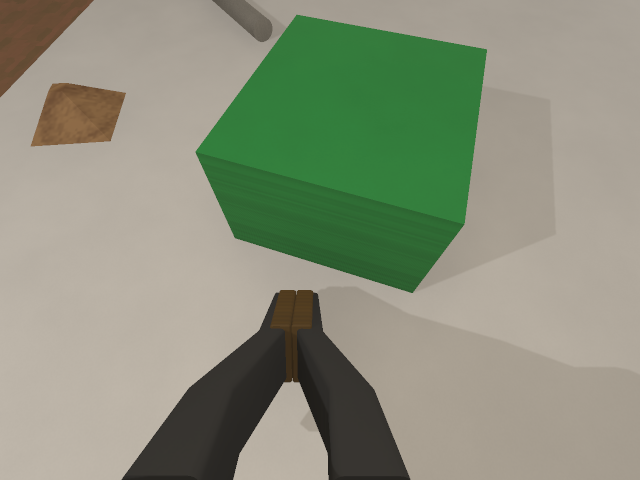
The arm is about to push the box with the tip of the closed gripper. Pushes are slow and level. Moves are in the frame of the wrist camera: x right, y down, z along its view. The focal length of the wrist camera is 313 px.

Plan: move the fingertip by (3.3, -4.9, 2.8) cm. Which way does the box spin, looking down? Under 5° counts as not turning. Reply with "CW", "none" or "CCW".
CCW
